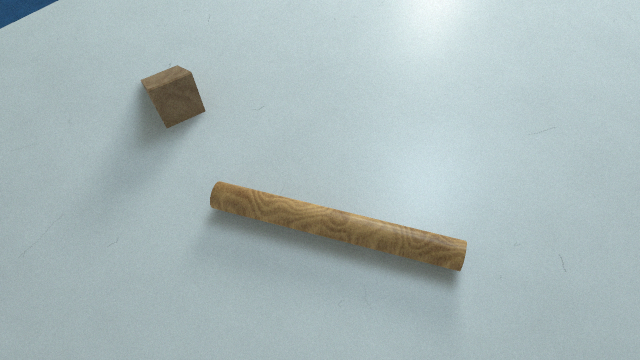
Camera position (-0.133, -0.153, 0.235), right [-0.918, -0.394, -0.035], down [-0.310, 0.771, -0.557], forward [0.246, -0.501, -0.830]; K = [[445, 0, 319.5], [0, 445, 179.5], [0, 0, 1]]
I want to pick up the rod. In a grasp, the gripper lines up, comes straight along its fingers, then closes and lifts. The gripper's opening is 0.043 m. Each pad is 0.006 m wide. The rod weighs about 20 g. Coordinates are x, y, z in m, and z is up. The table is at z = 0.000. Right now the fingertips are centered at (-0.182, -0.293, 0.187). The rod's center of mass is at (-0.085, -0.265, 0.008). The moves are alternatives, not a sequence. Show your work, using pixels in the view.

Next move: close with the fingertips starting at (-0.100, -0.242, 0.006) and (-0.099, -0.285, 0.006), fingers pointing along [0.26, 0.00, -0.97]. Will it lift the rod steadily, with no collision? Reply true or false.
Open fingertips: (343, 268) and (369, 205)
Their height above the table: 0.006 m
Way in: clear.
The fingers overlap it by 0.012 m from their tips.
Width at the pads: 0.017 m
Once gripped, the pads press on it about 5° from head-on.
Weight: about 20 g
Center of mass: (333, 223)
The pads can hold that.
Answer: true

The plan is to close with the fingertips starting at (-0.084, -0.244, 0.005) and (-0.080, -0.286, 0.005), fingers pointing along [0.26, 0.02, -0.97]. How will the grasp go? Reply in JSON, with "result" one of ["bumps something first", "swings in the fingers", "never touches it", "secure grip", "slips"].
Open fingertips: (317, 257) and (339, 194)
Their height above the table: 0.005 m
Way in: clear.
The fingers overlap it by 0.013 m from their tips.
Width at the pads: 0.016 m
Once gripped, the pads press on it head-on.
Weight: about 20 g
Center of mass: (333, 223)
The pads can hold that.
Answer: {"result": "secure grip"}
